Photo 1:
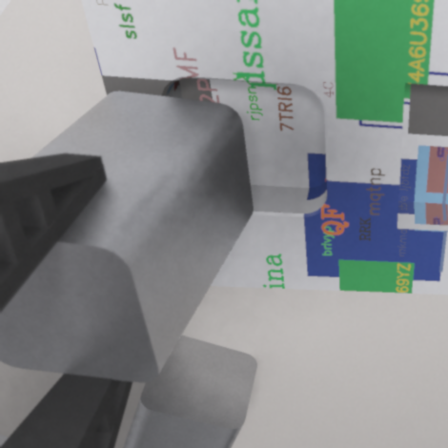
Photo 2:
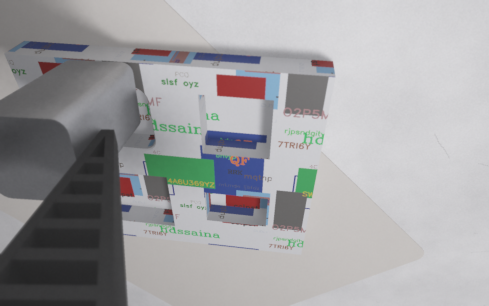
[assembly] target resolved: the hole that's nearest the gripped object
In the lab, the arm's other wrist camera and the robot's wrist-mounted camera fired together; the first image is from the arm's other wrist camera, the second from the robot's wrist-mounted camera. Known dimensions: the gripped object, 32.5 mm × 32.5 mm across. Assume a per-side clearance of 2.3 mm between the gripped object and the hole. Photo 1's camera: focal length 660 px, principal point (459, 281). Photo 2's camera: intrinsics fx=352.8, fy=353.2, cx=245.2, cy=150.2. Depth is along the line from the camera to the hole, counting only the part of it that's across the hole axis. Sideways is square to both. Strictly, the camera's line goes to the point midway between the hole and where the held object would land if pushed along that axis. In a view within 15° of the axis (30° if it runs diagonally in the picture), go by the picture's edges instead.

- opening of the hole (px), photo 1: (250, 152)
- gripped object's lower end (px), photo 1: (182, 160)
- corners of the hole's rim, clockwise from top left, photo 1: (158, 76), (323, 88), (327, 216), (186, 209)
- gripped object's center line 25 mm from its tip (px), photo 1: (135, 216)
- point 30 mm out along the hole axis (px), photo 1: (225, 224)
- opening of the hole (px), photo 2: (115, 118)
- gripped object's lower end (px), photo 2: (102, 95)
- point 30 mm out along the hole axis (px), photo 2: (87, 157)
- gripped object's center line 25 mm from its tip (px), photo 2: (76, 119)
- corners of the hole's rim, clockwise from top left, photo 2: (69, 82), (145, 88), (156, 150), (89, 144)
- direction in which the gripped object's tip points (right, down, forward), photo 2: [0.08, -0.52, 0.85]
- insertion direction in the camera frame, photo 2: [0.12, -0.63, 0.77]
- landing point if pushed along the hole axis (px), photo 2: (106, 91)
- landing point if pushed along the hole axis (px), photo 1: (186, 151)
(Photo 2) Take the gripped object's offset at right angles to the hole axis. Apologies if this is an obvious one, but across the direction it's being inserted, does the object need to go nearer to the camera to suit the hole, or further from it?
further
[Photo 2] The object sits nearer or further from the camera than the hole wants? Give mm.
Nearer, 11.1 mm.
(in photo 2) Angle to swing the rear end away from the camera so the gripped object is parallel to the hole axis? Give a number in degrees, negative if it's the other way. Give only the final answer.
+7
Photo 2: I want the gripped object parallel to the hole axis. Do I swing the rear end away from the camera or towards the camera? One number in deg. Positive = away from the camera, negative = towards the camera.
+7
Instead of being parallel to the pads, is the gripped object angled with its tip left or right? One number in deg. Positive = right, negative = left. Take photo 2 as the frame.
+4
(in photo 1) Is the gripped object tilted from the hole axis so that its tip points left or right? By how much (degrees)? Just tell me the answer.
right, 8°
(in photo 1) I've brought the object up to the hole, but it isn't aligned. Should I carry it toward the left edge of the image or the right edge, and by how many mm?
The right edge, 13.7 mm
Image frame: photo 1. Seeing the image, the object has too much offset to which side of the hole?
The left
